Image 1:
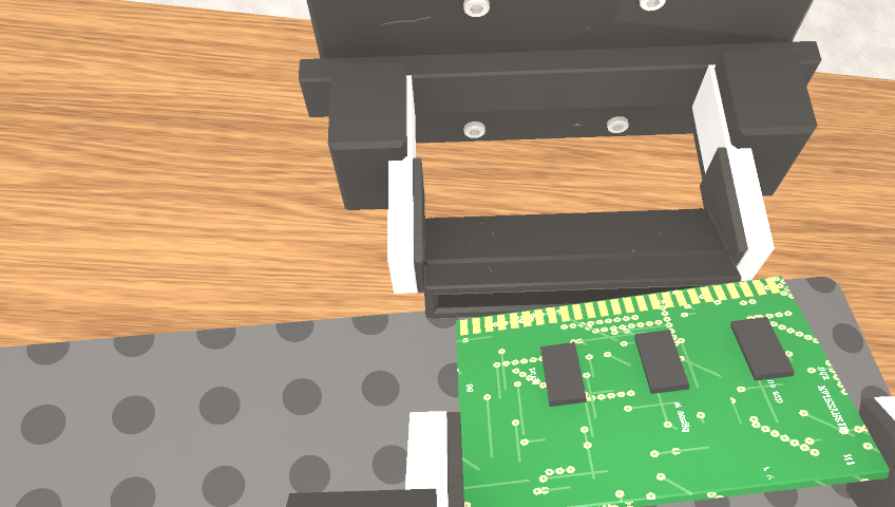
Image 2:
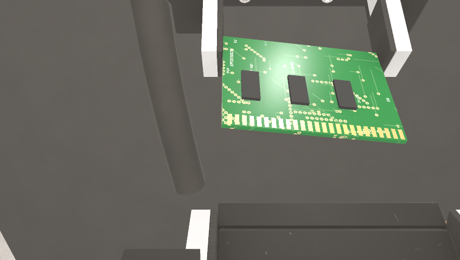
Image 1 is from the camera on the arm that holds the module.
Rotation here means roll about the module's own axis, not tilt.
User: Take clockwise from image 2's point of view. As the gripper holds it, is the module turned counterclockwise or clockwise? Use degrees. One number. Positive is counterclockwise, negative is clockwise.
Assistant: -8
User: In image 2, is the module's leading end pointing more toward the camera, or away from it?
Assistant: Toward
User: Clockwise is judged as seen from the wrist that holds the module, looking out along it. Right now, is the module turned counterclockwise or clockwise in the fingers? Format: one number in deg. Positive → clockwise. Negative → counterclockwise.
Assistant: -8
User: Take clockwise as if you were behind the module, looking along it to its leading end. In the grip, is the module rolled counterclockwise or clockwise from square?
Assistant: Counterclockwise
